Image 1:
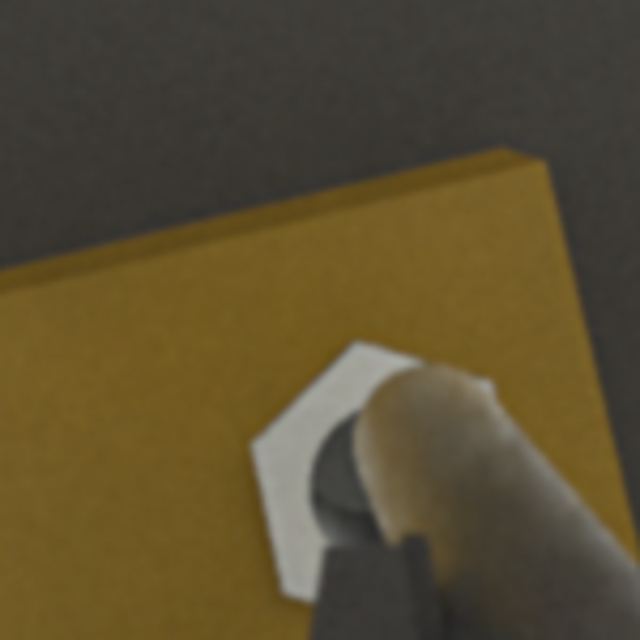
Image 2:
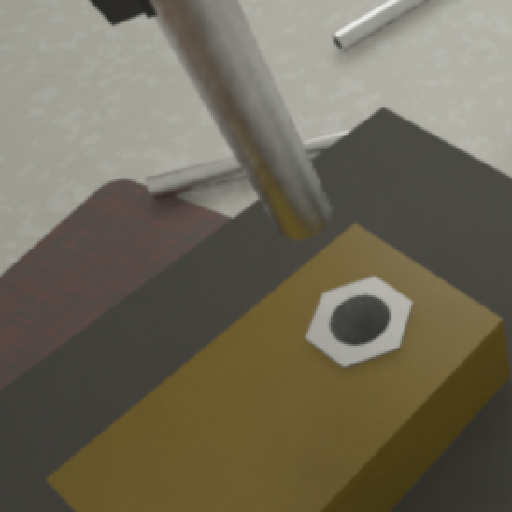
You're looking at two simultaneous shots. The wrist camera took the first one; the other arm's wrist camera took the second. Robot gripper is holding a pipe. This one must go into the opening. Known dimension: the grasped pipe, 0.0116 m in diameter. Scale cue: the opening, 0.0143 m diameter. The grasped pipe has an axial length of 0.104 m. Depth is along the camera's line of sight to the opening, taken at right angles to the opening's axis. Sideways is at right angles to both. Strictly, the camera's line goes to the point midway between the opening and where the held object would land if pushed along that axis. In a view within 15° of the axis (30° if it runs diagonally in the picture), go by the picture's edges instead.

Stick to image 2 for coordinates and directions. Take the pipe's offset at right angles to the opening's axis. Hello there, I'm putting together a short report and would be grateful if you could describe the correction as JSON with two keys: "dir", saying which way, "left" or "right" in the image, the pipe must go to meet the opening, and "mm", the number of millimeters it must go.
{"dir": "right", "mm": 1}

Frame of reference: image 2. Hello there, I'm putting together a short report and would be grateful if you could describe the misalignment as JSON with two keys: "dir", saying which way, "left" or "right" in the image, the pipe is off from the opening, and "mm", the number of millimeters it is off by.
{"dir": "left", "mm": 1}

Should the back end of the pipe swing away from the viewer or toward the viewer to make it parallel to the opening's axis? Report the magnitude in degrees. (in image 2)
0°

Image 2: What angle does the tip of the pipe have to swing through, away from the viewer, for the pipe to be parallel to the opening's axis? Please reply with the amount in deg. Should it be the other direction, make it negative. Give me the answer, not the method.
0

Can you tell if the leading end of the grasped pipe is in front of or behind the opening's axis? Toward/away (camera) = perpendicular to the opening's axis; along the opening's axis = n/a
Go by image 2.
behind

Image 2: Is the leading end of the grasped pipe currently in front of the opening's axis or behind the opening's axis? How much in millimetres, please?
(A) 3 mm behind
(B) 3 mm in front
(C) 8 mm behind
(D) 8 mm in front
C
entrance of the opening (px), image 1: (388,487)
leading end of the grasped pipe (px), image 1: (428,441)
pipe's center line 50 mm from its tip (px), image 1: (529,607)
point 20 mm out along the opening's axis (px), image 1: (411,537)
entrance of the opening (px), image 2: (360,319)
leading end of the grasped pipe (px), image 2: (304,218)
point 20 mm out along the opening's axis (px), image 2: (333,267)
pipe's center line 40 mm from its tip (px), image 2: (211,36)
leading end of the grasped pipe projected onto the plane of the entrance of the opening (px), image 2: (344,295)
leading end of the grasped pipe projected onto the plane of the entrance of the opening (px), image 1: (395,387)
